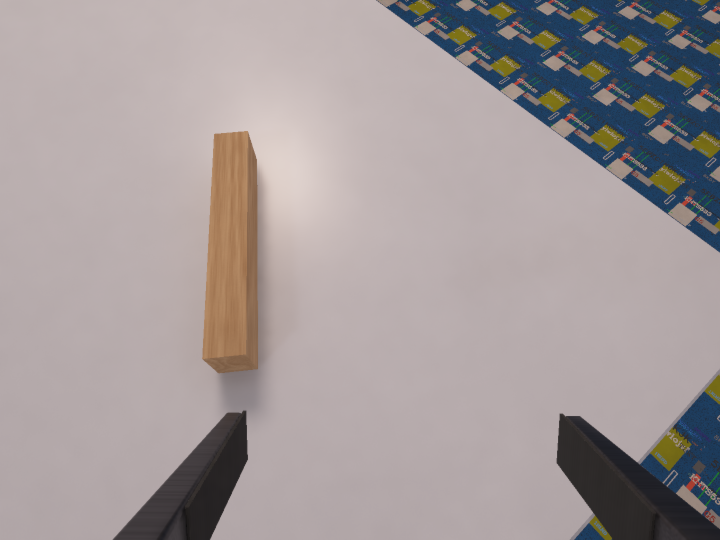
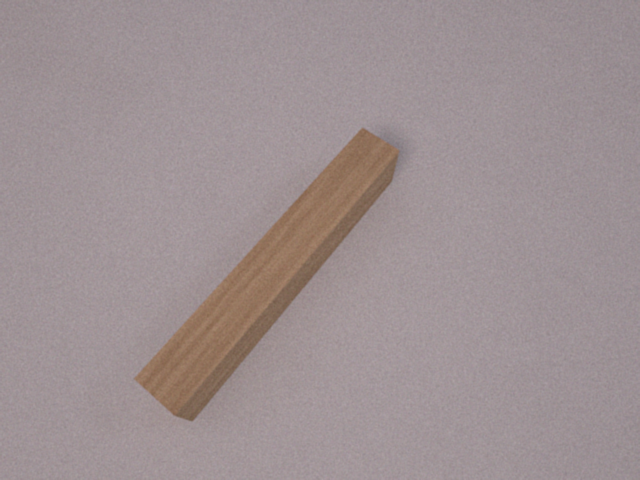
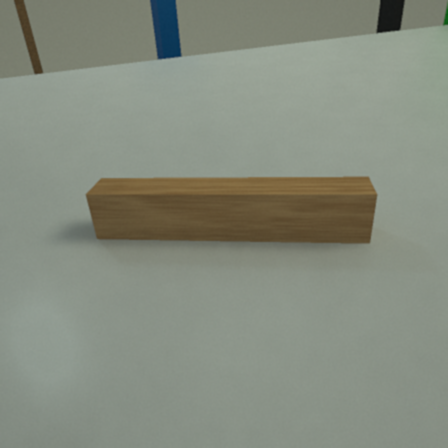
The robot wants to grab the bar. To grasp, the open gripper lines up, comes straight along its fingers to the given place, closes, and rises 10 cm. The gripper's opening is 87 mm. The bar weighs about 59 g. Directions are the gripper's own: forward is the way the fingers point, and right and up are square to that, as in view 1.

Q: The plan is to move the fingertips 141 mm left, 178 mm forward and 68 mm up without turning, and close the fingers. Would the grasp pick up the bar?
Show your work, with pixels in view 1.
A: Open fingertips: [99, 199] and [232, 199]
Their height above the table: 12 mm
Way in: a finger hits the bar at [221, 210].
Answer: No
